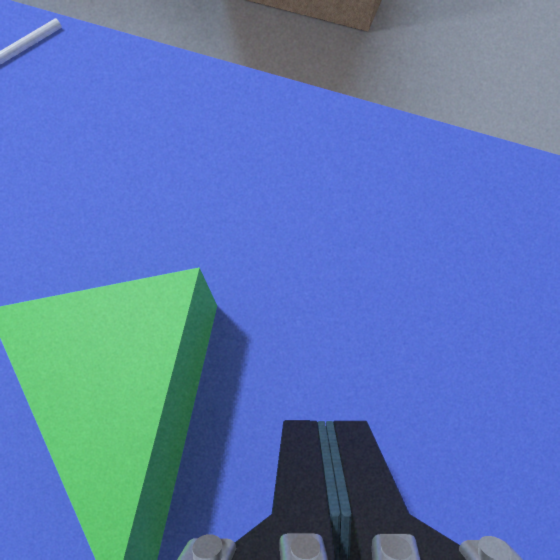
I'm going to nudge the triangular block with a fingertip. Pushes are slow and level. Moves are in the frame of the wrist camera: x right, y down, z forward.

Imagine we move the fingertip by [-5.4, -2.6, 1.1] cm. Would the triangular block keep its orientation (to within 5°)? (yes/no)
no
